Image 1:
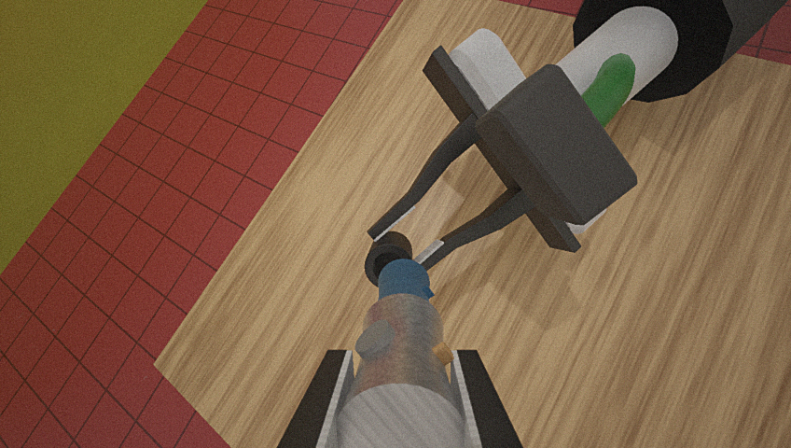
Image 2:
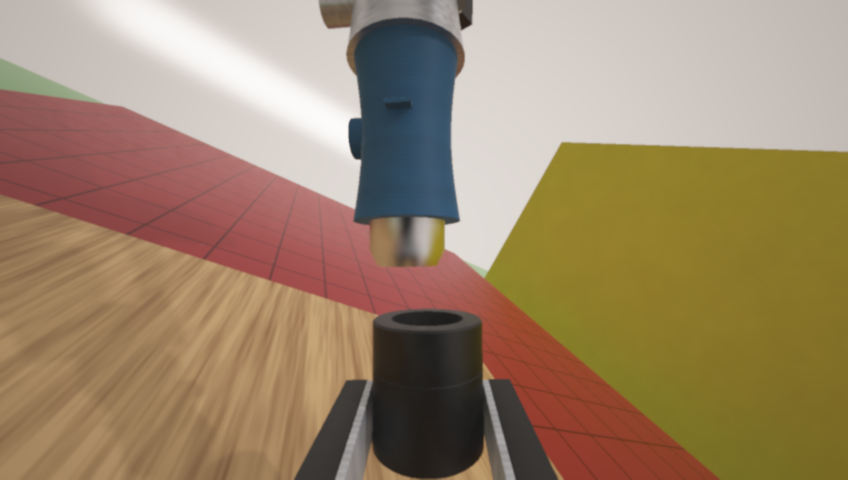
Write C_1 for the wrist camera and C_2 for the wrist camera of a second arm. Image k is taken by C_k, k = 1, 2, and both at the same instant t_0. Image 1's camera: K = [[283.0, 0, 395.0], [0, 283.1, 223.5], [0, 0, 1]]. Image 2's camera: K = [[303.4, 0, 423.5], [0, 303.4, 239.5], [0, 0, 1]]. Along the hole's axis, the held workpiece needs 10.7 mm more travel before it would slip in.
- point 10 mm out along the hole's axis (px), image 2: (426, 268)
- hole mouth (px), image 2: (427, 317)
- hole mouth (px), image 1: (388, 267)
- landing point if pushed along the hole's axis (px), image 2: (407, 324)
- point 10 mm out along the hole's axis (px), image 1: (387, 276)
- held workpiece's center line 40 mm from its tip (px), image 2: (406, 55)
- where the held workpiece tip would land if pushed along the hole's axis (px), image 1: (404, 265)
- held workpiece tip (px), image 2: (407, 265)
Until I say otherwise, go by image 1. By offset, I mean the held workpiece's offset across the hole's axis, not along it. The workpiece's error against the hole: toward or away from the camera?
Toward
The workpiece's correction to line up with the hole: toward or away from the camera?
Away
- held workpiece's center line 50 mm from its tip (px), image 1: (402, 360)
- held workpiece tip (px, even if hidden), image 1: (404, 274)
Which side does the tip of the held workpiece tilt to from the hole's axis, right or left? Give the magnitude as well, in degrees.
0.0°
